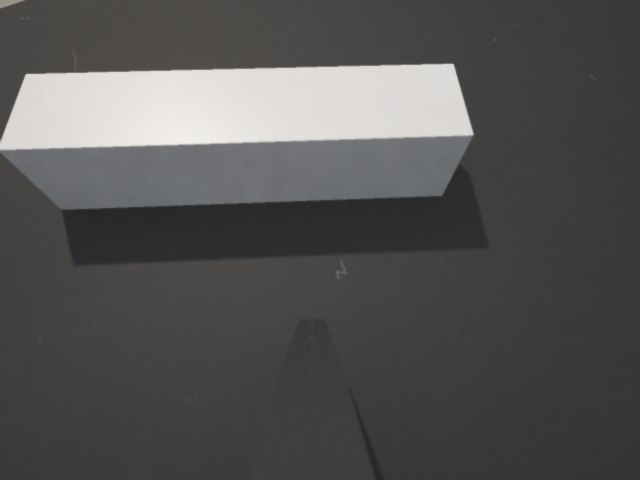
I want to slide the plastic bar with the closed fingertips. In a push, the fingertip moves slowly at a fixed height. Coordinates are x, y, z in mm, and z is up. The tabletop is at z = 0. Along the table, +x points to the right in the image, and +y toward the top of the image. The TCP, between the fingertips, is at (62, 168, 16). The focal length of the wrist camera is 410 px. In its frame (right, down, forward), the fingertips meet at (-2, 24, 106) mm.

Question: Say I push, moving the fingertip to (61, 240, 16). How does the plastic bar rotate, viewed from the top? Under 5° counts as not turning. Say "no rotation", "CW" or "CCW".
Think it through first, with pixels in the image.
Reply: The push goes from (312, 332) to (311, 119).
In the image, it goes mostly up.
The center of mass is at (249, 139).
The push's line passes right of the center of mass.
Pushing up, right of the center of mass, turns it counterclockwise.
Answer: CCW
